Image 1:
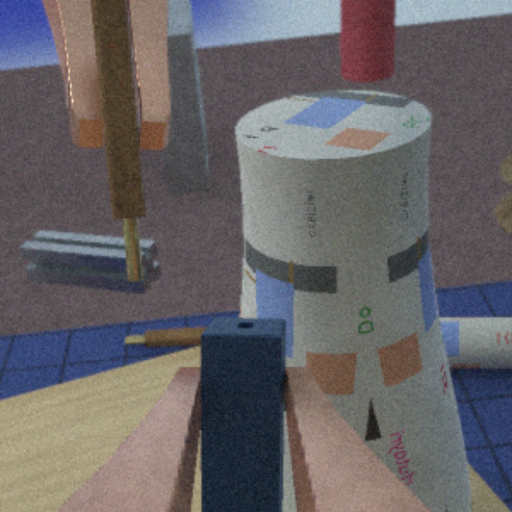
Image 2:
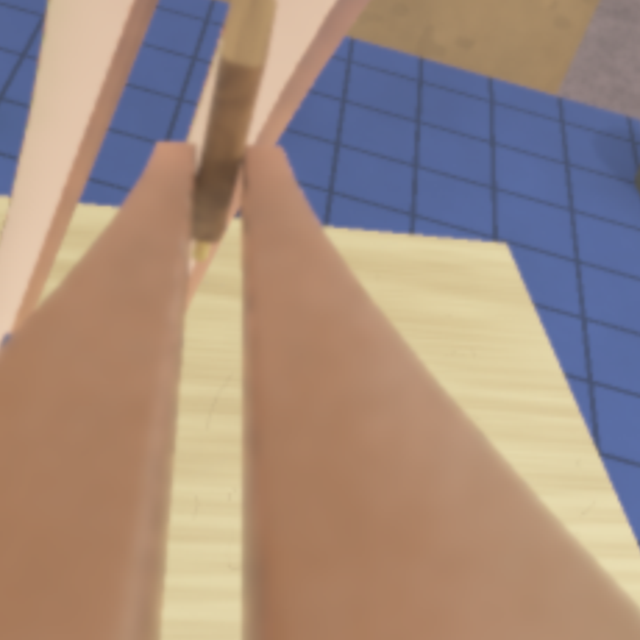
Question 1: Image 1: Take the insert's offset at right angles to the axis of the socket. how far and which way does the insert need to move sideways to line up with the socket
17.9 mm right
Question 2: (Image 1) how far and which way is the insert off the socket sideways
17.9 mm left
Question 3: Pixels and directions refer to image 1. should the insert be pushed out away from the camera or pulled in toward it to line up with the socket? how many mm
pushed out away from the camera, 22.0 mm
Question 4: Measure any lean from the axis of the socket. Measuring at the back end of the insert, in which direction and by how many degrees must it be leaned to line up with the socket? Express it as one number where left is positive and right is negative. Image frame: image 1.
-4.2°
